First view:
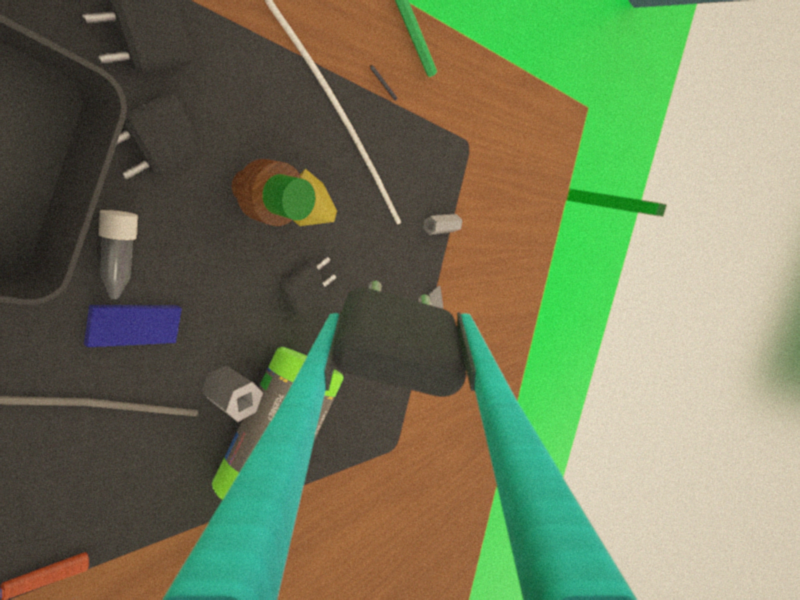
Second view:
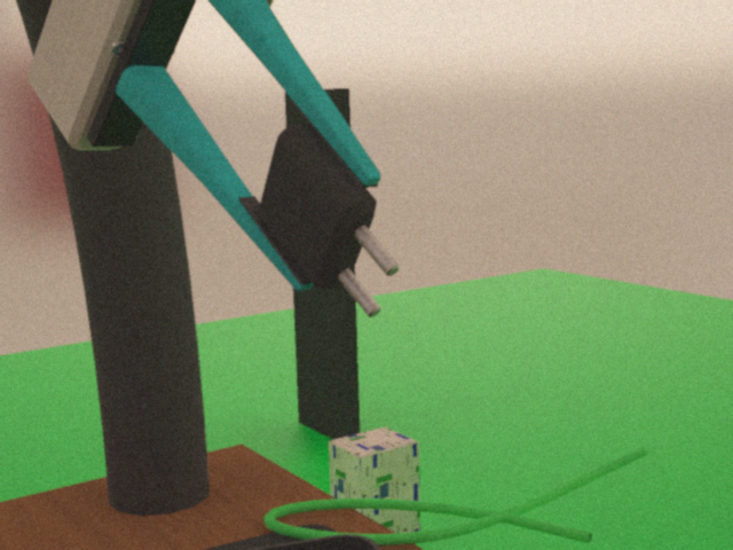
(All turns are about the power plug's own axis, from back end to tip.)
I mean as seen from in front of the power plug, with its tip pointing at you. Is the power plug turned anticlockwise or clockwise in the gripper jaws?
Anticlockwise

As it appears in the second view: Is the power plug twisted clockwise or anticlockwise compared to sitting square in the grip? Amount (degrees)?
Anticlockwise, 17 degrees

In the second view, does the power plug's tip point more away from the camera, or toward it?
Toward

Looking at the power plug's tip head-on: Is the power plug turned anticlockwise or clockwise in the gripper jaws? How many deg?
Anticlockwise, 17 degrees
